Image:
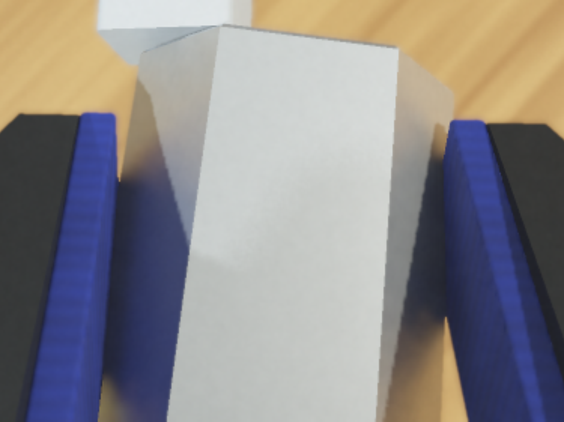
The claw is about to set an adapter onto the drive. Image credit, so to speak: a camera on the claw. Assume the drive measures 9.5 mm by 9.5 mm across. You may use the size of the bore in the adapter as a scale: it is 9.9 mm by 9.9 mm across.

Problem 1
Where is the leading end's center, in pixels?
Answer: (297, 69)
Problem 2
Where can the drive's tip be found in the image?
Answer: (177, 46)
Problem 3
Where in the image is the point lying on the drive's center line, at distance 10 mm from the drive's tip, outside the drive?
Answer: (171, 190)
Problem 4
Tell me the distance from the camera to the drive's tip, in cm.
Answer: 7.5 cm
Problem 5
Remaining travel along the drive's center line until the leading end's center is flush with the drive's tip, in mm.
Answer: 1.7 mm
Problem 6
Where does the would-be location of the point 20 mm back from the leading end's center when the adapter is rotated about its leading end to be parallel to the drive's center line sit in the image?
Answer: (300, 385)
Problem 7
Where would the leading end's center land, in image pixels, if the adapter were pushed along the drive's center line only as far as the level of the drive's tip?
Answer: (297, 46)
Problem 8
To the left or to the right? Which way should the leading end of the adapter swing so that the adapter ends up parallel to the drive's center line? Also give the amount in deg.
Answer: Left, 6 degrees
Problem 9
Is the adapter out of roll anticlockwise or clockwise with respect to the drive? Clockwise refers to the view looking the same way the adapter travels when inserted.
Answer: Clockwise
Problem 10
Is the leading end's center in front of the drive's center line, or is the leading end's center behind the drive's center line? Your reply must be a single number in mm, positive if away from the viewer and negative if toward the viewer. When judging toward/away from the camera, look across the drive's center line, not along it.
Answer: -0.6
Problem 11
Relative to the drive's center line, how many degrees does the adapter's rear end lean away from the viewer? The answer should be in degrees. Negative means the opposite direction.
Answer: 1
